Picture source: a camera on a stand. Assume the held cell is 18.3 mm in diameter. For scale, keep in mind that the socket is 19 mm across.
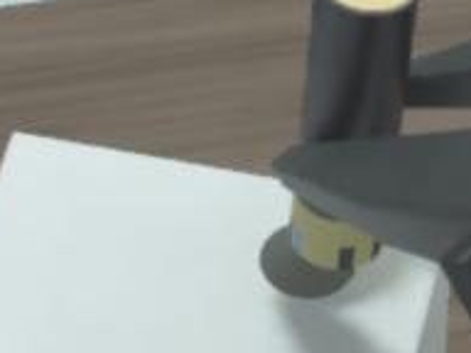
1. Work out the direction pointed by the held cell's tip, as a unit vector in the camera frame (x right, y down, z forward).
[-0.13, 0.63, 0.76]
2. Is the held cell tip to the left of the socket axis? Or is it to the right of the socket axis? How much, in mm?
5 mm right
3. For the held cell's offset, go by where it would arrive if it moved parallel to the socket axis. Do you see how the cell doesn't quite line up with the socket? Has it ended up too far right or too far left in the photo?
It's ended up too far right.
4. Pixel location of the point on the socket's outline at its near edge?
[308, 298]
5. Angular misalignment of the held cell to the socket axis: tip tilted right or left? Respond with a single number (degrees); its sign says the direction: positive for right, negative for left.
-5
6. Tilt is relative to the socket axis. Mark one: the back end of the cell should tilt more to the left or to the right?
left
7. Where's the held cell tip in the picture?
[336, 235]
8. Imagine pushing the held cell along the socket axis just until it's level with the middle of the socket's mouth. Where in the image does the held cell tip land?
[337, 267]
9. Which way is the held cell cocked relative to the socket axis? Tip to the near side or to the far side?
Near side
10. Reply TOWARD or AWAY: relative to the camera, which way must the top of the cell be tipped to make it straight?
TOWARD
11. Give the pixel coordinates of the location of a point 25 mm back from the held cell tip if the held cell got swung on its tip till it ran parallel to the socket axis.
[336, 150]
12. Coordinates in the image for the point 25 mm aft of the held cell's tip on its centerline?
[348, 141]
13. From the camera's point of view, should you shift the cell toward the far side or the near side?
The far side
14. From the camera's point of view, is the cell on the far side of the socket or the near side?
The near side
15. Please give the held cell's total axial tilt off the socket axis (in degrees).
7
